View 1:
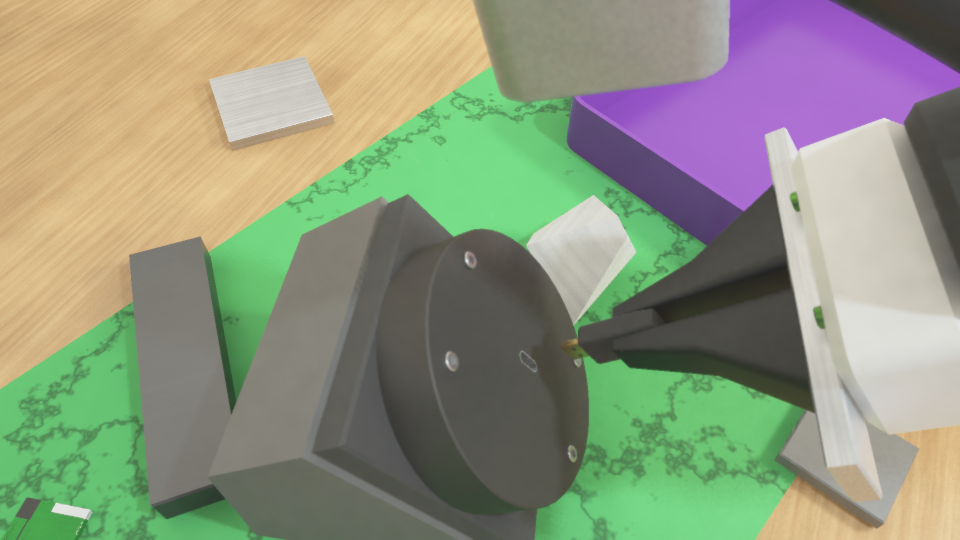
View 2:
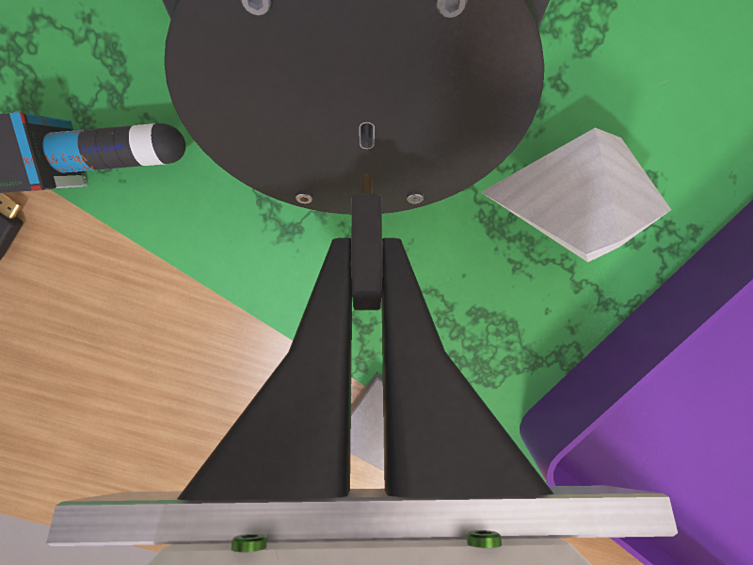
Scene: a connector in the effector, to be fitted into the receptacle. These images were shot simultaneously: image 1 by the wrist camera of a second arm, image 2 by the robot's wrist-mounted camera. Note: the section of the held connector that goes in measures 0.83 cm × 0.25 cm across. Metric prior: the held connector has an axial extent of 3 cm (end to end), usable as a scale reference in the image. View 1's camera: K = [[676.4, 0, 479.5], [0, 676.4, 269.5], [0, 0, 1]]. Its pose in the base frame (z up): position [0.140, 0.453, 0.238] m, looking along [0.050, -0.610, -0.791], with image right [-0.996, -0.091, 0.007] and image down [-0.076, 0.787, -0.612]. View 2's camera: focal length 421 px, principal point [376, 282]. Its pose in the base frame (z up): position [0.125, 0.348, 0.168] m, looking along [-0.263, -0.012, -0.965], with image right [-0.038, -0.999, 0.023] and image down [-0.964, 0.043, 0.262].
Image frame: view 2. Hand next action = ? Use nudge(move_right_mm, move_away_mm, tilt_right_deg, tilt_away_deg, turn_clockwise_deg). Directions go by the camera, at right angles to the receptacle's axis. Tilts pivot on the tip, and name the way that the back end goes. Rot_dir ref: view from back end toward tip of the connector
nudge(0.1, 0.3, 0, 0, 0)

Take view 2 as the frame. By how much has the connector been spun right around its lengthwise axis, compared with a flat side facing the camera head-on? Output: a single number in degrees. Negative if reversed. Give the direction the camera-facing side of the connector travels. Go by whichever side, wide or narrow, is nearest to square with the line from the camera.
0
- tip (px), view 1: [567, 351]
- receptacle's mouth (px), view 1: [528, 361]
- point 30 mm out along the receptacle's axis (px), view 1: [616, 339]
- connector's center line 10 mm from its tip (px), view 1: [597, 343]
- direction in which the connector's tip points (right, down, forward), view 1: [-0.79, 0.28, 0.54]
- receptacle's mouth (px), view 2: [366, 136]
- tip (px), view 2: [366, 183]
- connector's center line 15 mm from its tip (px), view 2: [366, 239]
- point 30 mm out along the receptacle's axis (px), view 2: [367, 243]
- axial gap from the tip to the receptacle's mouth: 14.2 mm
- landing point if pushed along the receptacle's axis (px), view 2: [366, 135]
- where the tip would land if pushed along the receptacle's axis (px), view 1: [527, 361]
